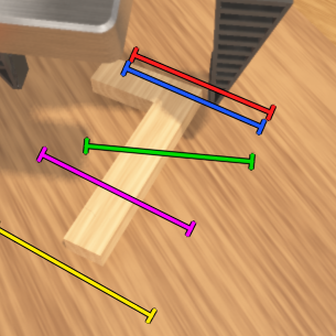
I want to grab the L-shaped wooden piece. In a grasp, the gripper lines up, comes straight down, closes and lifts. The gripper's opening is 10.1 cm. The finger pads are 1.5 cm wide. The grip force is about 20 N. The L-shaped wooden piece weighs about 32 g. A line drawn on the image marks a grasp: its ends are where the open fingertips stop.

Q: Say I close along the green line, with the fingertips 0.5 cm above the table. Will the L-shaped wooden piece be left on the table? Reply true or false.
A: false
